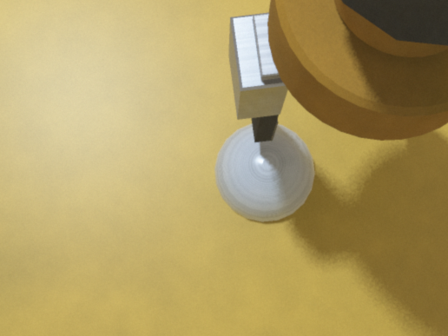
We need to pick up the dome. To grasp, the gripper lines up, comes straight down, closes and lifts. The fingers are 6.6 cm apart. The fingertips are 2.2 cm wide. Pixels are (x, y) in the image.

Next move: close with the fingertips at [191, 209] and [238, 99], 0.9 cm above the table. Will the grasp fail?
Yes.
